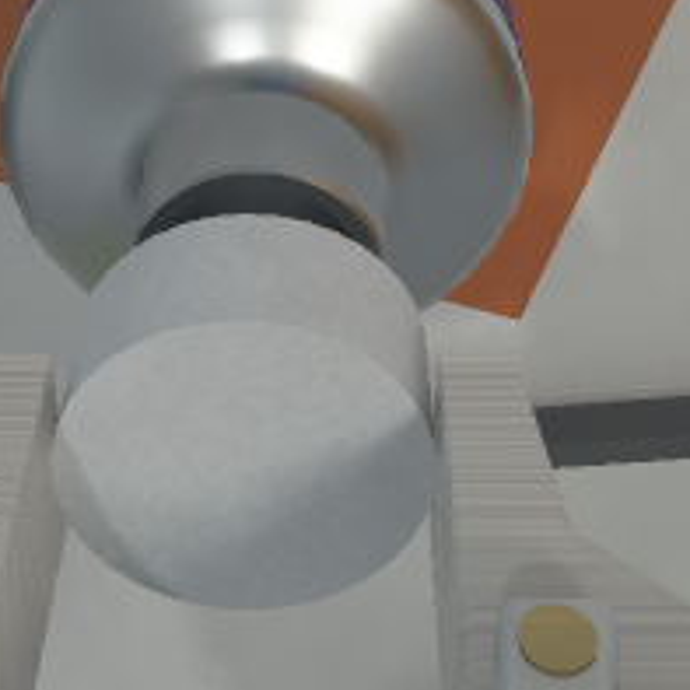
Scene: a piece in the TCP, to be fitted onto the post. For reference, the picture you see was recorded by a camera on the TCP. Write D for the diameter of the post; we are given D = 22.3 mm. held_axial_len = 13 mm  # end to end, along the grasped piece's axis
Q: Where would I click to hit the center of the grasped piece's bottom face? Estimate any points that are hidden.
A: (252, 355)
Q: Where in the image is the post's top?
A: (256, 277)
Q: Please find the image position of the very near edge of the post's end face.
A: (263, 173)
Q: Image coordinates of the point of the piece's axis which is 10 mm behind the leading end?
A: (246, 445)
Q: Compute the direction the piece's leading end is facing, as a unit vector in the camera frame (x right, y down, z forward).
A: [0.00, -0.44, 0.90]
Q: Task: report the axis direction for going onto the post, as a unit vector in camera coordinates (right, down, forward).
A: [-0.01, -0.44, 0.90]
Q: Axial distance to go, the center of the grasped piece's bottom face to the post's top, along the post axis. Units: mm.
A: 8.1 mm
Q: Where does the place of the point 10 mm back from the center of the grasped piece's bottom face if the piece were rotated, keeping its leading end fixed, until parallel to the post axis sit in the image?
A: (246, 445)
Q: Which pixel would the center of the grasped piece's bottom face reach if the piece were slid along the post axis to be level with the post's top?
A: (256, 292)
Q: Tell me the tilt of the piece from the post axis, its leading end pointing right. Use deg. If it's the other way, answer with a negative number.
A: 0
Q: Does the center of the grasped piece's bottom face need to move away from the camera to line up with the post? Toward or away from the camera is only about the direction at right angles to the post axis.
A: No
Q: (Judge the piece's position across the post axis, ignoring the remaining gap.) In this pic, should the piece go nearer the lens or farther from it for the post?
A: Nearer
